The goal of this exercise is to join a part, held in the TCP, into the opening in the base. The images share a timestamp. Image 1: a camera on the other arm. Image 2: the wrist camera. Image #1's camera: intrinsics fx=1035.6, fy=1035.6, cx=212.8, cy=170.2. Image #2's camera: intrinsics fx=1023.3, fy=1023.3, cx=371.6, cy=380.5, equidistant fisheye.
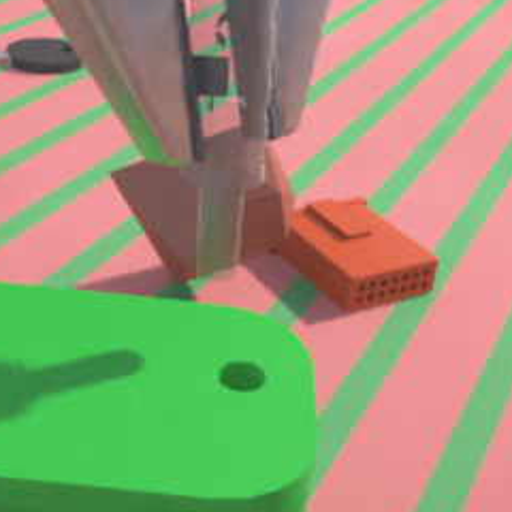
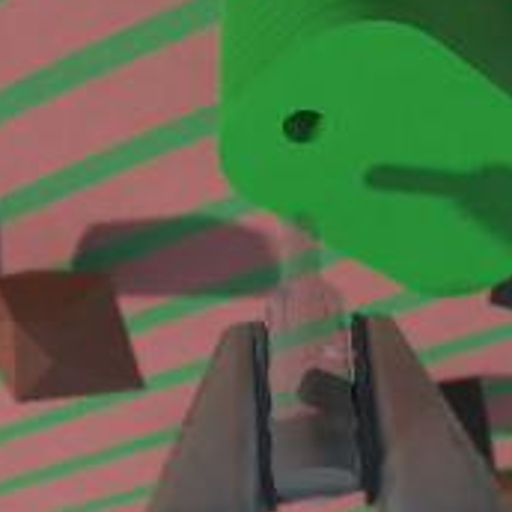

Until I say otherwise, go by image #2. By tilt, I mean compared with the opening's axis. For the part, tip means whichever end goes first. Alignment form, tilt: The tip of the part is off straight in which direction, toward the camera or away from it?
The tip is off straight by 4° toward the camera.

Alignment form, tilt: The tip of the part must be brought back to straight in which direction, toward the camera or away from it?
The tip must be brought back 4° away from the camera.

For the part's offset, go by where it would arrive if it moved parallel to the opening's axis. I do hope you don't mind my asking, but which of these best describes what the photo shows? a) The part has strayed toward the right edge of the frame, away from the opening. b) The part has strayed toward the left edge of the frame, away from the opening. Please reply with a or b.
b

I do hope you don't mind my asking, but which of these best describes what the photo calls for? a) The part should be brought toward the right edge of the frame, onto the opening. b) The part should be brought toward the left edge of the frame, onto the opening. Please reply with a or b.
a

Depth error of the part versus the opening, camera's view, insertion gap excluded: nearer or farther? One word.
farther

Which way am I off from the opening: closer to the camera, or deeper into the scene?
Deeper into the scene.

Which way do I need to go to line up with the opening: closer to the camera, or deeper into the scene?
Closer to the camera.
